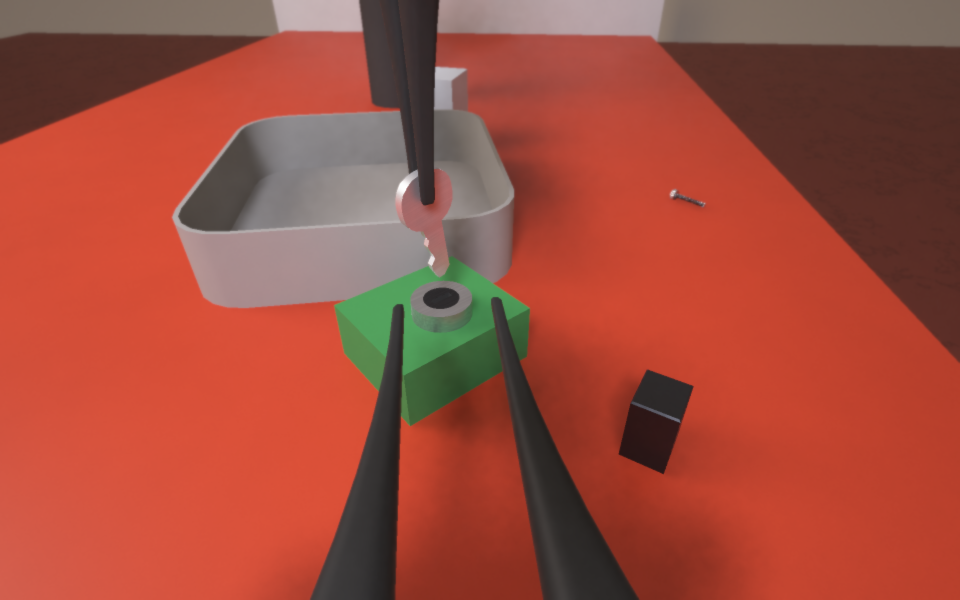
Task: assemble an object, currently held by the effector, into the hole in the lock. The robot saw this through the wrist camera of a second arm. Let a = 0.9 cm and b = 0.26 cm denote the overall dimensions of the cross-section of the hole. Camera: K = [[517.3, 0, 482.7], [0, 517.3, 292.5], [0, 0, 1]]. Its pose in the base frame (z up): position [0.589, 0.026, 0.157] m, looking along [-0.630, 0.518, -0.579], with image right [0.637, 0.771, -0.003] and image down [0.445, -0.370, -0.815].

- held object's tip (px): (440, 274)
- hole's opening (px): (441, 298)
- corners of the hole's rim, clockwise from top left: (430, 300), (448, 292), (452, 295), (434, 303)
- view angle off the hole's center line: 54°
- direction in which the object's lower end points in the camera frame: [0.09, 0.71, 0.70]
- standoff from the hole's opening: 11.3 mm
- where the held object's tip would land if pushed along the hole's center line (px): (441, 297)
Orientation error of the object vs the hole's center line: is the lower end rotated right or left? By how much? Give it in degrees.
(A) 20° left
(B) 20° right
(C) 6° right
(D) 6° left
C
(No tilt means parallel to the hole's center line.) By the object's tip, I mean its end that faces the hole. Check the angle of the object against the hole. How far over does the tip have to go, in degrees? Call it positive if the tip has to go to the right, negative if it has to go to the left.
-6°
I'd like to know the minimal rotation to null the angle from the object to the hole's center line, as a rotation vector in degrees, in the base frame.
[-10, -4, 0]
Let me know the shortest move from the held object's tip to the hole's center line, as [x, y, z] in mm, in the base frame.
[0.0, -0.1, 0.0]
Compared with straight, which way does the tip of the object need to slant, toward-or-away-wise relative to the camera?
Toward the camera
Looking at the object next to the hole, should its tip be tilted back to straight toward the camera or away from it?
Its tip should be tilted back toward the camera.
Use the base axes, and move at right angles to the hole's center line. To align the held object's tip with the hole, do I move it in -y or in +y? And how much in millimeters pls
-y, 0.1 mm
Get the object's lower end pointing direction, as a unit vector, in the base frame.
[-0.07, 0.17, -0.98]
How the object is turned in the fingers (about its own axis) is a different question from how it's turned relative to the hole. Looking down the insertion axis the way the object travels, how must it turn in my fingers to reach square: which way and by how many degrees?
Clockwise, 11 degrees
